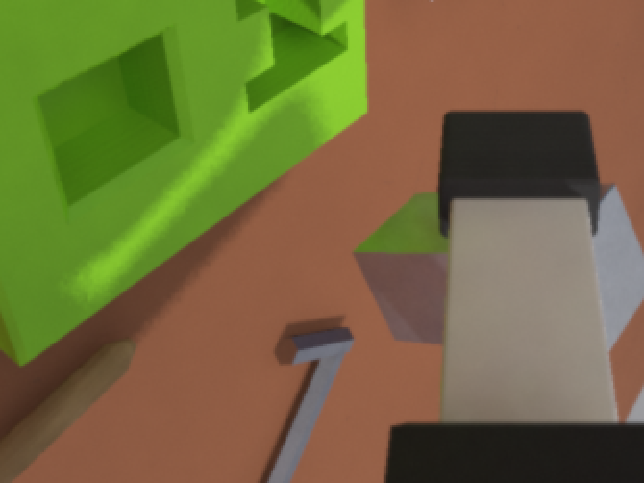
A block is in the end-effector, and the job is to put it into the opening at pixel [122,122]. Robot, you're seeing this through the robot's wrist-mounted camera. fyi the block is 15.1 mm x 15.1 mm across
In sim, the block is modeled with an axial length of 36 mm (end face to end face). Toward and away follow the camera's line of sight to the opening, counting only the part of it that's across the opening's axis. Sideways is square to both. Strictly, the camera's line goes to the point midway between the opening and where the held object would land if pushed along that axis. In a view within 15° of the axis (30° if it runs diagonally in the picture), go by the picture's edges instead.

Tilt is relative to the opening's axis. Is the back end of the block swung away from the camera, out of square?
No
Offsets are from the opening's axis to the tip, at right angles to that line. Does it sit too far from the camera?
Yes.
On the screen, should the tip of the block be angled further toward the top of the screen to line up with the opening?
Yes
